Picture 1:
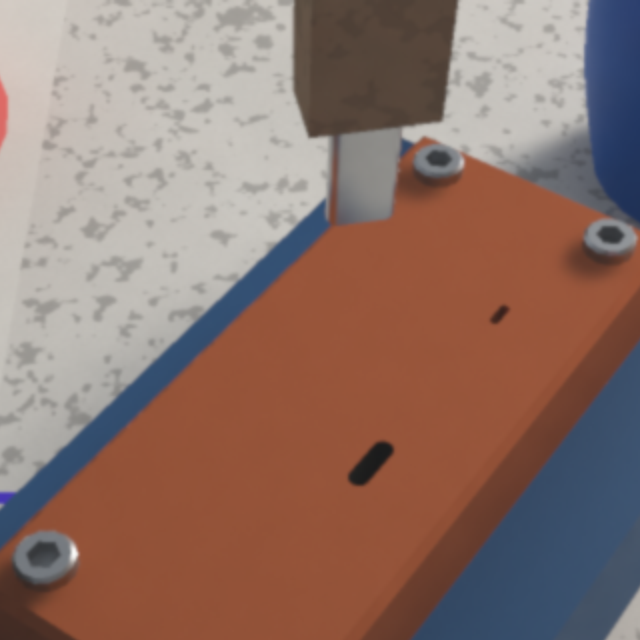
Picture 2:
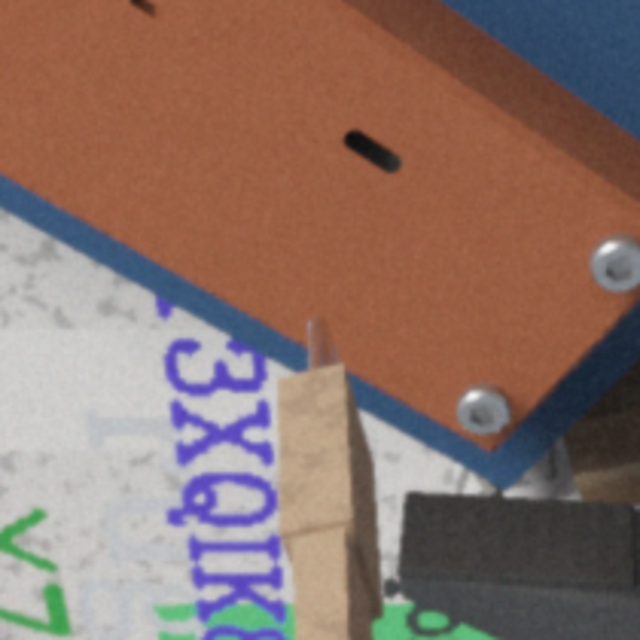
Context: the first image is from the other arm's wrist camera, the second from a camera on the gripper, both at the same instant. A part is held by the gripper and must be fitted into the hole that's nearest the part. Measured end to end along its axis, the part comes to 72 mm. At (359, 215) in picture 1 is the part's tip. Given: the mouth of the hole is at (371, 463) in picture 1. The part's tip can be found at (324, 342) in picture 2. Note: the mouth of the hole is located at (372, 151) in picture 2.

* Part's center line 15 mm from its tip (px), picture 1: (370, 63)
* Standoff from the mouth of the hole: 27.9 mm
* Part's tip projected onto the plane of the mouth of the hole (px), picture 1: (358, 432)
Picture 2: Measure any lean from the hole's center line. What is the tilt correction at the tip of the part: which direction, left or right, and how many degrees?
Right, 3°
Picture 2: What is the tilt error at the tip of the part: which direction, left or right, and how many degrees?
Left, 3°
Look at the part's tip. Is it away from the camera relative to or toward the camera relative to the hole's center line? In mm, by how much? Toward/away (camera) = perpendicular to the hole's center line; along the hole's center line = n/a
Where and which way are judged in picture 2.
Away, 1.4 mm
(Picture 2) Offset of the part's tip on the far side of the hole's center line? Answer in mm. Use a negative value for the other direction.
+1.4
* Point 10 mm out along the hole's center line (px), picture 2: (371, 211)
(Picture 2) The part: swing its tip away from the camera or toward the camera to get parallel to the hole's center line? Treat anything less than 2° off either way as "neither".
Toward
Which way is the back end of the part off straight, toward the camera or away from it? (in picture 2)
Toward the camera, by 3°.
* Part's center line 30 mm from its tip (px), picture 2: (333, 573)
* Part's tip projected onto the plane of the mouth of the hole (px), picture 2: (331, 162)
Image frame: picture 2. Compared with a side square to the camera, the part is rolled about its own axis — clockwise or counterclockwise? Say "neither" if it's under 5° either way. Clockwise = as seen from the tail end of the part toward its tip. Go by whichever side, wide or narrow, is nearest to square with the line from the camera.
Counterclockwise
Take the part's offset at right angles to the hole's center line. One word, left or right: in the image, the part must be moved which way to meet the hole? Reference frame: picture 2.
right
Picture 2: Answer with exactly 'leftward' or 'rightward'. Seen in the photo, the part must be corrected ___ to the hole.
rightward
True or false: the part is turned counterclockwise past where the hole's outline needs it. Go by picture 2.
False
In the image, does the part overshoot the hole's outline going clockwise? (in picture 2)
Yes.
